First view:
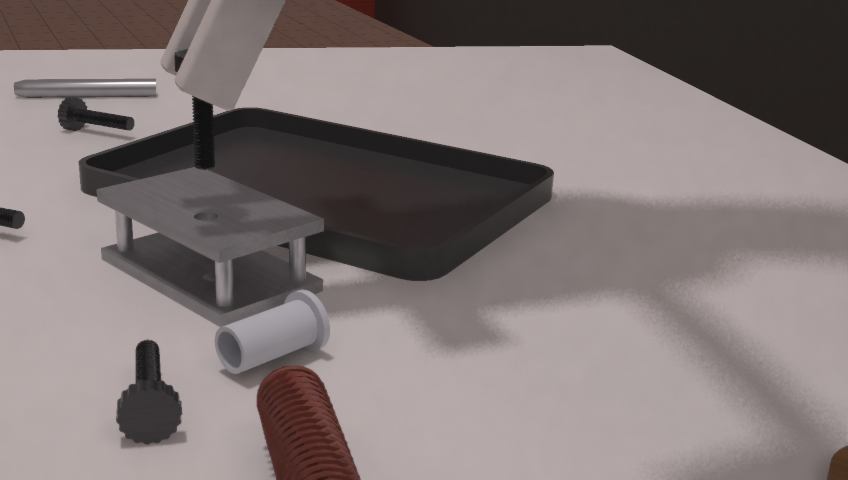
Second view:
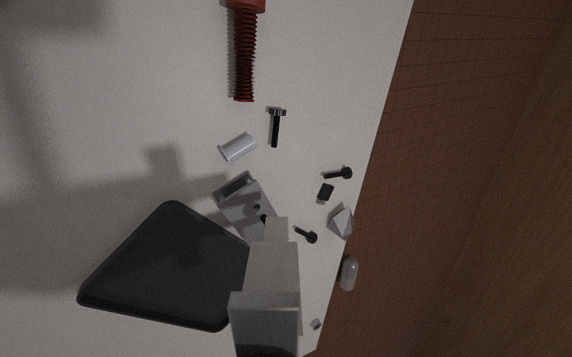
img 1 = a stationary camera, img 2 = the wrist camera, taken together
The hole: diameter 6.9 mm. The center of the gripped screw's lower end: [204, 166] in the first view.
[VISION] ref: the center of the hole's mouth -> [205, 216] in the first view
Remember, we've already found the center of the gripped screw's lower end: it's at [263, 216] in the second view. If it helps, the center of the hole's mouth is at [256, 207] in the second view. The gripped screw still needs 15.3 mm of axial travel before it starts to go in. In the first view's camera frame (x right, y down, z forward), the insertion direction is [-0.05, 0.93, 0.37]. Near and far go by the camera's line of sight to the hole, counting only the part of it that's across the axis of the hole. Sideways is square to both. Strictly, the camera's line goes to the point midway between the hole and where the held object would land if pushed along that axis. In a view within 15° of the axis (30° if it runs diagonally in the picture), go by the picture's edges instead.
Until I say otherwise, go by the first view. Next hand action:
It's lined up and straight, so guide it straight in.
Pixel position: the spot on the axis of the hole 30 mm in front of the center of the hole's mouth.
[202, 116]
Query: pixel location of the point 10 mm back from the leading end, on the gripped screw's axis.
[203, 133]
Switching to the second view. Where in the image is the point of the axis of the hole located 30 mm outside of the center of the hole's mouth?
[270, 227]
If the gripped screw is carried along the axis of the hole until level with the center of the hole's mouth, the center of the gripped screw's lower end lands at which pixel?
[256, 207]
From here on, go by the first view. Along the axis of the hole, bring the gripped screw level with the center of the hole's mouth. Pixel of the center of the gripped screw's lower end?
[206, 216]
